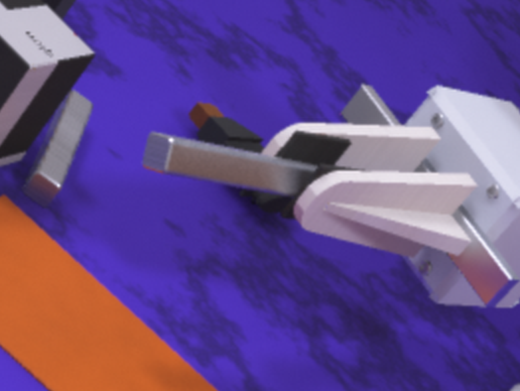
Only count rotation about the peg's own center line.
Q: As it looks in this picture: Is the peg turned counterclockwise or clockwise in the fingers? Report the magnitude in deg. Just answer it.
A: counterclockwise, 31°
